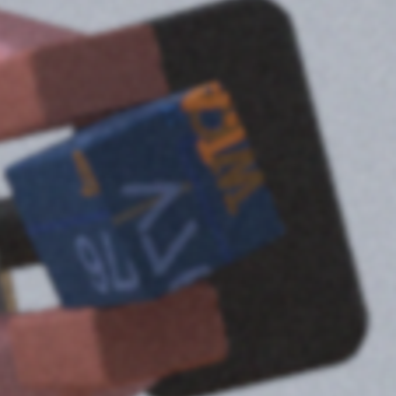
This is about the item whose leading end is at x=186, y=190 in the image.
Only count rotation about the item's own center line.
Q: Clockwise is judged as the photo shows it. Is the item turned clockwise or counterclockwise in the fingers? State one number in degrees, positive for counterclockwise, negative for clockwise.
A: 11
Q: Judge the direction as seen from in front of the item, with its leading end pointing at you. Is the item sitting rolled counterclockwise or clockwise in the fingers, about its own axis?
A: Counterclockwise
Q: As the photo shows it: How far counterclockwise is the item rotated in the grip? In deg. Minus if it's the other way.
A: 11
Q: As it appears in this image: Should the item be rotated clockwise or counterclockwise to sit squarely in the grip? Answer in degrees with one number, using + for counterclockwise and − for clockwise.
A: -11
